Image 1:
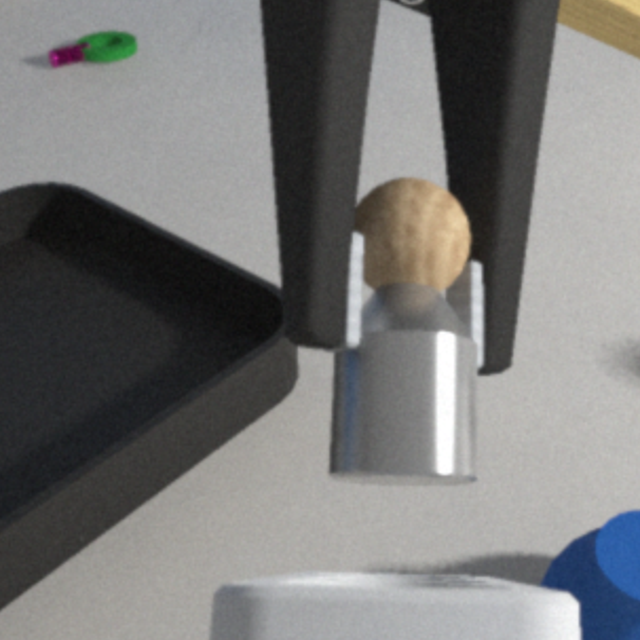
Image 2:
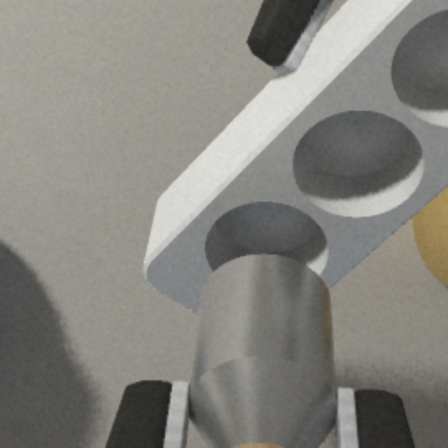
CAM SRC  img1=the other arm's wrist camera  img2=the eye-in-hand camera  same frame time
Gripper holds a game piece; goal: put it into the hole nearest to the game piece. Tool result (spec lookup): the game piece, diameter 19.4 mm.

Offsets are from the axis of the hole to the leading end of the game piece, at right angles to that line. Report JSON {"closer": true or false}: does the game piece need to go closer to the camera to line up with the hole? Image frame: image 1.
{"closer": false}
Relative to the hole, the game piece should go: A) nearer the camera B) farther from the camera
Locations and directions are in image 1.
B
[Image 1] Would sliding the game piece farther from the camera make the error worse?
No
